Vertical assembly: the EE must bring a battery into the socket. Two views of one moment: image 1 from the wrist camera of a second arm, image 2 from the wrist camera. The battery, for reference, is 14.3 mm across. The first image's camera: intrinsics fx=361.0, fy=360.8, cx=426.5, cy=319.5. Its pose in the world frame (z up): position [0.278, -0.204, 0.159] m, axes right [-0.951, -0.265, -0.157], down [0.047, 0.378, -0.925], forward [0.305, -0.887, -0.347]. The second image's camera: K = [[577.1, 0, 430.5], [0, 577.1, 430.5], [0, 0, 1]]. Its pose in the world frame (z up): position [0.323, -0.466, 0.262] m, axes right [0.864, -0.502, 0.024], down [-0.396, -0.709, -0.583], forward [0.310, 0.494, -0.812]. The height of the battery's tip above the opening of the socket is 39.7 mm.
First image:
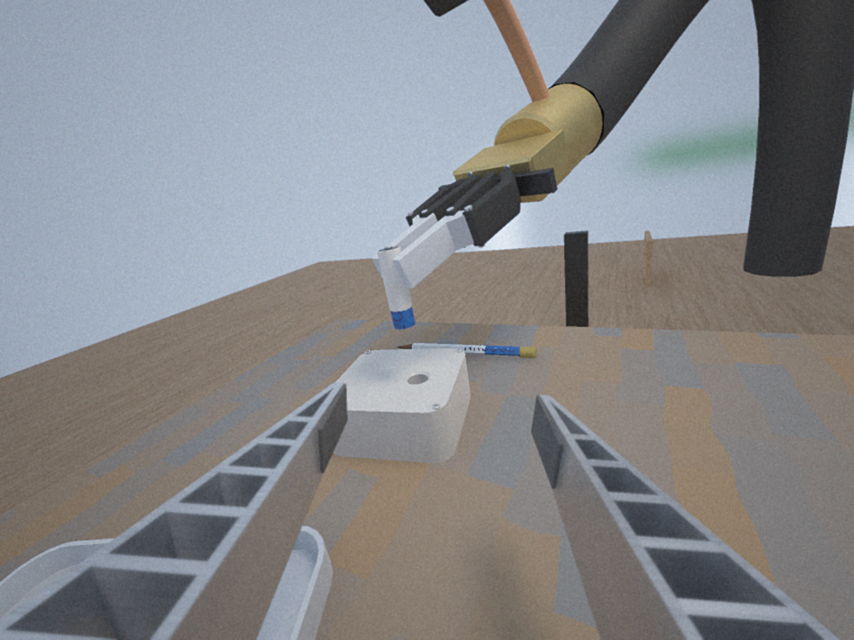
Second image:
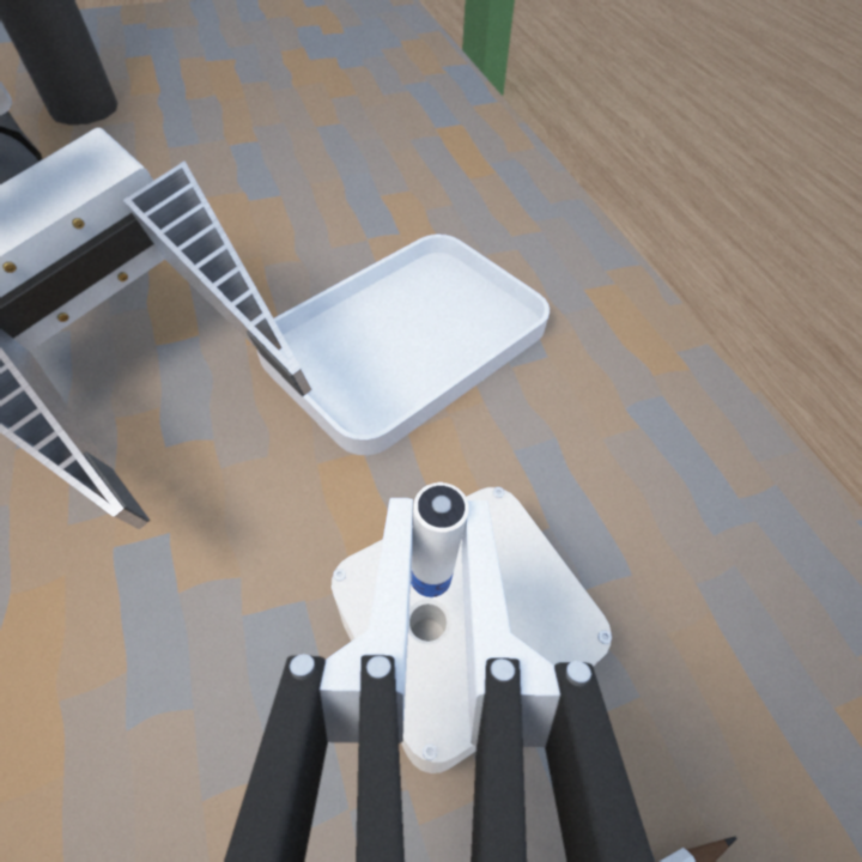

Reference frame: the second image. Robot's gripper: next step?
Shift the battery 2.0 mm toward the camera. Then push it straight in.
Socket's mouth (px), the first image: (417, 377)
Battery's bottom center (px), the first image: (404, 325)
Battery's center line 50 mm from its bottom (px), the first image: (388, 248)
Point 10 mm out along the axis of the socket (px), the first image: (415, 364)
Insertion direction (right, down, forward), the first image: [0.16, 0.92, 0.35]
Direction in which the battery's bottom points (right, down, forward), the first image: [0.18, 0.93, 0.32]
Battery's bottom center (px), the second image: (430, 577)
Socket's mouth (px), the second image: (428, 620)
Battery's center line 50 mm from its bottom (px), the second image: (441, 505)
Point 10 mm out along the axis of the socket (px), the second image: (428, 612)
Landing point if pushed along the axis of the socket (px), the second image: (428, 615)
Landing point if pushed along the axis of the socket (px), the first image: (415, 379)
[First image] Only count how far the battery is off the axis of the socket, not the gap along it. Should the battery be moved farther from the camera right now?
Yes
